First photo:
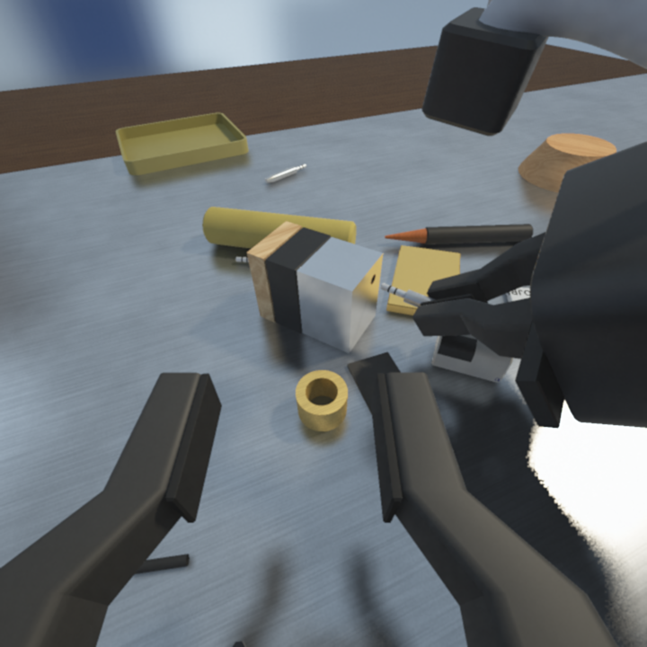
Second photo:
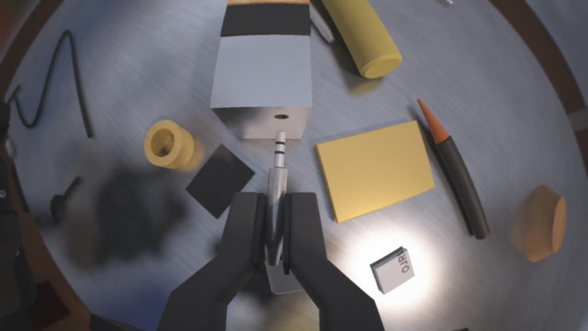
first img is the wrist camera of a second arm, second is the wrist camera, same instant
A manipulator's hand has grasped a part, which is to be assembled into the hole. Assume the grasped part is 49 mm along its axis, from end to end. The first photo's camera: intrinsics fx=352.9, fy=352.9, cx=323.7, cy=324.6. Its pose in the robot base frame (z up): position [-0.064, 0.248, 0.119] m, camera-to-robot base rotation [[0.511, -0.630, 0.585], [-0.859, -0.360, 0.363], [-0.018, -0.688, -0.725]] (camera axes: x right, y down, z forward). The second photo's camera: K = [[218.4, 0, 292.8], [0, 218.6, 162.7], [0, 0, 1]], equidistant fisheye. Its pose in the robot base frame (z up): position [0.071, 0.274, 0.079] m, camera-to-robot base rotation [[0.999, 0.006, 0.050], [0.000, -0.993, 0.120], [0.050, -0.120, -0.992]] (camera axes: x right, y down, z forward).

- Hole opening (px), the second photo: (281,116)
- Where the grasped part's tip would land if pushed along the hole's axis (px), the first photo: (372,282)
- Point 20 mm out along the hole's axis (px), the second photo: (281,170)
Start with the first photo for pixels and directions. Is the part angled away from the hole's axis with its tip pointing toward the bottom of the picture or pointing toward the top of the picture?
Up
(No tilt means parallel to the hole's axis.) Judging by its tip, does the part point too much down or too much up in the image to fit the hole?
up
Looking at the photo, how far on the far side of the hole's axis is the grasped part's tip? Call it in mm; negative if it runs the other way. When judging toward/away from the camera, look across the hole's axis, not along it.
1.3
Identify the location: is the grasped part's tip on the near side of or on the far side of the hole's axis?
Far side
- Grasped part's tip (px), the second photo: (281,131)
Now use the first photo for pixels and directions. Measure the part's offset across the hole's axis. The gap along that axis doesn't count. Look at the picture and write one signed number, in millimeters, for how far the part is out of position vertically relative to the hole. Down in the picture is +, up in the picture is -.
+1.7 mm
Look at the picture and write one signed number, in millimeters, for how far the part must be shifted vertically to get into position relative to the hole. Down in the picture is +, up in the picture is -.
-1.7 mm
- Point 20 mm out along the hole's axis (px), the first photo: (409,291)
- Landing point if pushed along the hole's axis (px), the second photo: (281,118)
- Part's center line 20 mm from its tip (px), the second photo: (277,185)
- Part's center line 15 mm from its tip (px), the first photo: (408,296)
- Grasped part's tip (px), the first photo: (381,285)
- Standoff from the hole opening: 5.1 mm
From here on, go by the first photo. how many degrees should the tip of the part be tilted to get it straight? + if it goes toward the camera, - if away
+3°
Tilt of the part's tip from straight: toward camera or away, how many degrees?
Away, 3°
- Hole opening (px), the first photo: (373,279)
